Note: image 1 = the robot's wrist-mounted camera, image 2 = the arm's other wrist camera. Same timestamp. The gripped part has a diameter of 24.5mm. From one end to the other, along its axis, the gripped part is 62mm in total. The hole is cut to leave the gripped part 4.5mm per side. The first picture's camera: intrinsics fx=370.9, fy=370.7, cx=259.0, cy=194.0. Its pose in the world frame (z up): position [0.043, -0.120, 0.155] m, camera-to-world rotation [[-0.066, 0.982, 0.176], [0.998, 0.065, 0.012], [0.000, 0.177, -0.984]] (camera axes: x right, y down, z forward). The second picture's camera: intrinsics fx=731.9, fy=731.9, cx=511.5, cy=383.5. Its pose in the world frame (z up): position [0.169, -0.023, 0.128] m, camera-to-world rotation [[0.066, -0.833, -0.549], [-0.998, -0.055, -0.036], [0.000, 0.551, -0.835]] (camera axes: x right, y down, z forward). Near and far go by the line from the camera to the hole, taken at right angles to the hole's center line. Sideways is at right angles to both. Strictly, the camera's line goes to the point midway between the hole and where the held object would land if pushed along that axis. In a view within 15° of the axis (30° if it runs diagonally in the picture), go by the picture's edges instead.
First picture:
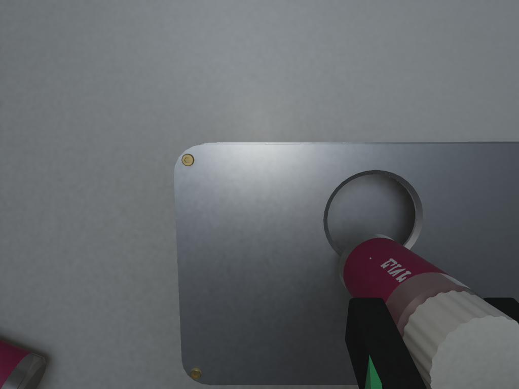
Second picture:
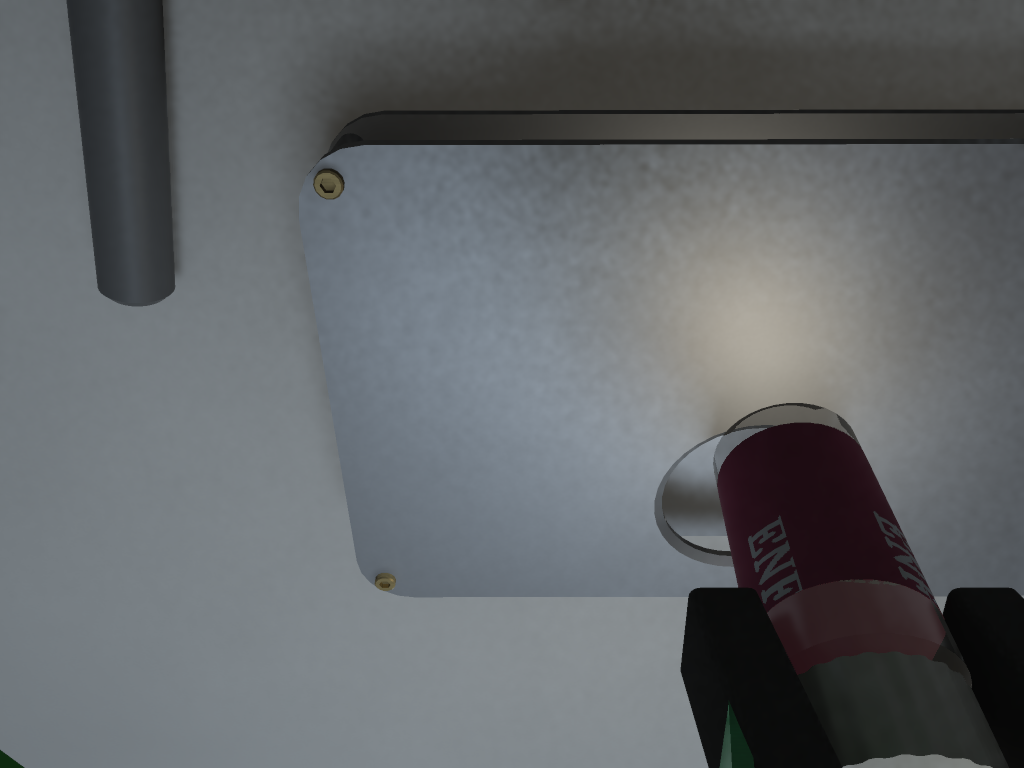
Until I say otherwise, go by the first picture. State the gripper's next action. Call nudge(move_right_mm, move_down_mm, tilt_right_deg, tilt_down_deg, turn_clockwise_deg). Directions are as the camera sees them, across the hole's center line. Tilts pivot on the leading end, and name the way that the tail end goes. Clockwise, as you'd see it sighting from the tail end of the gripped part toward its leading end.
nudge(1.8, -15.9, -5, 1, 0)
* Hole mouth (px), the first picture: [373, 219]
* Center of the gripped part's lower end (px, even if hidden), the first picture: [369, 264]
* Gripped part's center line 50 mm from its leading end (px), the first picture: [450, 337]
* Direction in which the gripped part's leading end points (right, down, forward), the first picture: [-0.09, -0.16, 0.98]
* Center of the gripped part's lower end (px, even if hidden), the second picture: [781, 451]
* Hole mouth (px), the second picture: [749, 500]
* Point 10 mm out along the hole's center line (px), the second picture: [763, 537]
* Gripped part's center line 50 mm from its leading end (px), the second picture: [870, 712]
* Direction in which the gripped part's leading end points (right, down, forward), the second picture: [0.09, -0.56, 0.82]
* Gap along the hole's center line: 0.005 m
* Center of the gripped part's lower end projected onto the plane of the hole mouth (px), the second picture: [774, 436]
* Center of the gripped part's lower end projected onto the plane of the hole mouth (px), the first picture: [366, 260]
